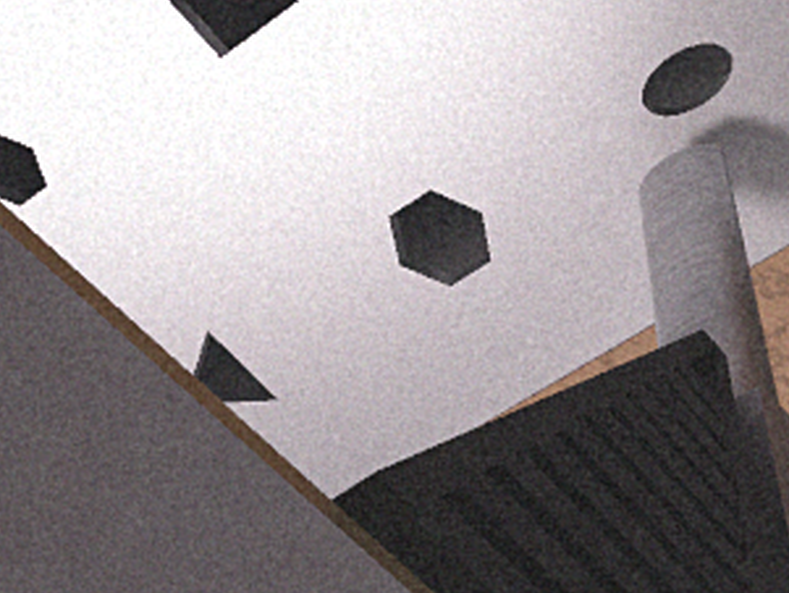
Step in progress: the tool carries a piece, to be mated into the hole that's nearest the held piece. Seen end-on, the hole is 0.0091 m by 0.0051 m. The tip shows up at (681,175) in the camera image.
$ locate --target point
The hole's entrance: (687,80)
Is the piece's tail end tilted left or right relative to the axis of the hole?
right

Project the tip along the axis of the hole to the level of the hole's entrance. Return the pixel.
(684,153)

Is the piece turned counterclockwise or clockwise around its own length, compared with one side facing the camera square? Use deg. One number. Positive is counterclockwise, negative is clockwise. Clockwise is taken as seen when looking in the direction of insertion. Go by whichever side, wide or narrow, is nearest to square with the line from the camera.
28.4

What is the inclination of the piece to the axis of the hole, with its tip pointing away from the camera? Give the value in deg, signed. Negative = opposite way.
-13.0

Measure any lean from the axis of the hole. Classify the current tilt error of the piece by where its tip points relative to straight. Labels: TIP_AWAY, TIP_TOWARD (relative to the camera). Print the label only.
TIP_TOWARD

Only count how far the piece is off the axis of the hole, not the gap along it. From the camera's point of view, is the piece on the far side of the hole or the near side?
The far side

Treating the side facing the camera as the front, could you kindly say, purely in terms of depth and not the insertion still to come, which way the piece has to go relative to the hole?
Toward the front

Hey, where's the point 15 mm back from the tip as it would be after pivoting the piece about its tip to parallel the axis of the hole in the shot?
(669,249)
